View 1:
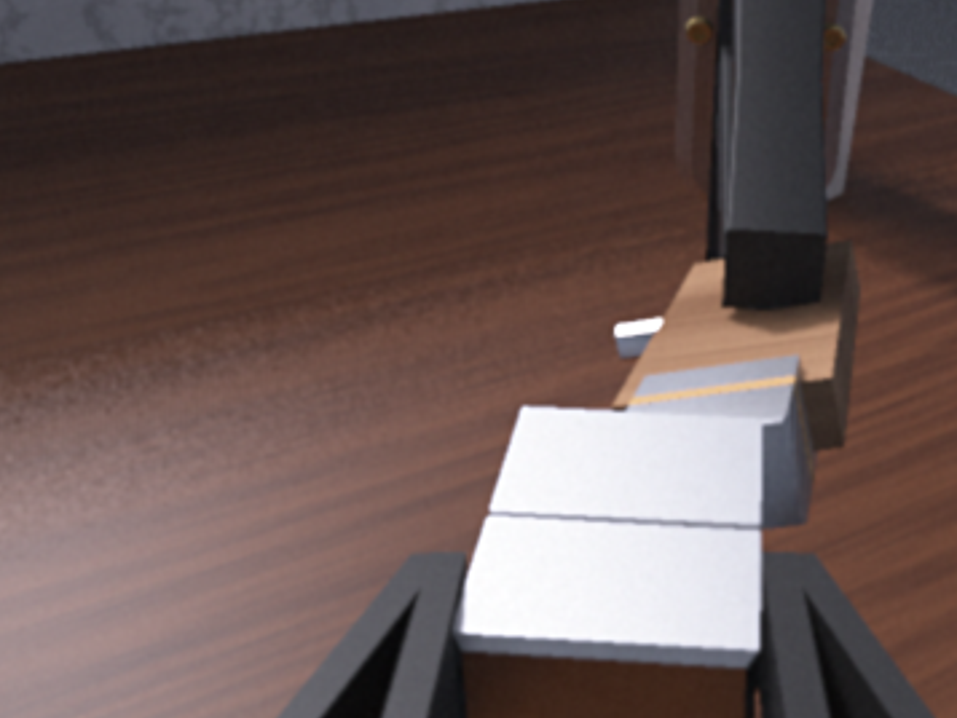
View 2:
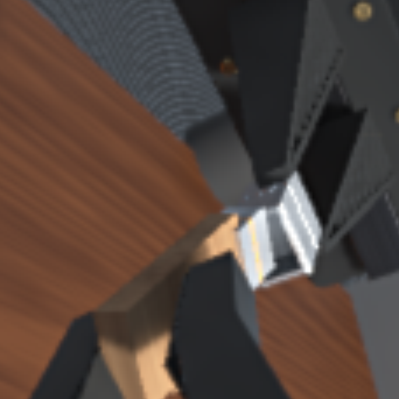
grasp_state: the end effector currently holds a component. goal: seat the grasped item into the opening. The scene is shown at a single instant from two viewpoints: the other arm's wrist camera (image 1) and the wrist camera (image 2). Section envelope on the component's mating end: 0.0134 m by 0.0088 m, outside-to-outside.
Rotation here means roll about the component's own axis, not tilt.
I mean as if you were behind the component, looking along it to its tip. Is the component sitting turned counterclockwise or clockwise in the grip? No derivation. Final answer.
clockwise
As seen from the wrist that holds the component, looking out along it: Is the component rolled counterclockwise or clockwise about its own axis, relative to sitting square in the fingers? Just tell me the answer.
clockwise
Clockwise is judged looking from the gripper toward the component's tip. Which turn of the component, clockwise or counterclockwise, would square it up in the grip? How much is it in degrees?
counterclockwise, 17°
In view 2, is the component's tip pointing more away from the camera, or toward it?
away
